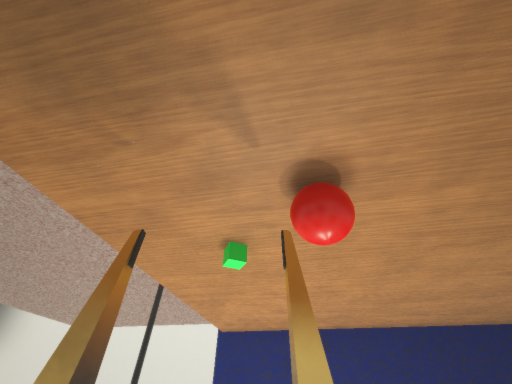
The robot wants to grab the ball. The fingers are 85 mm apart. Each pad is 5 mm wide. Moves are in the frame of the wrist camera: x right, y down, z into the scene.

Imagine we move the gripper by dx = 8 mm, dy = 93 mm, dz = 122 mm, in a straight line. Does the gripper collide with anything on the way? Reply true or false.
false
